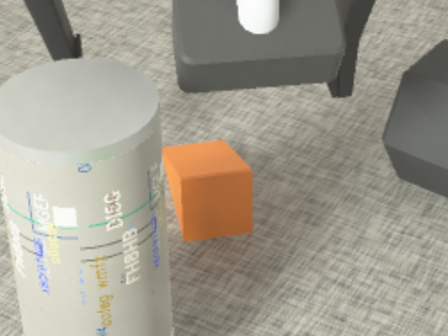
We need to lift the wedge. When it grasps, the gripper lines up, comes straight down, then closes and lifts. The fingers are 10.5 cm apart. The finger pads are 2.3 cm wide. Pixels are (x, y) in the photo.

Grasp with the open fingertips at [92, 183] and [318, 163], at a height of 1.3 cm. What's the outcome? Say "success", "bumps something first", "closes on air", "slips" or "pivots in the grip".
success
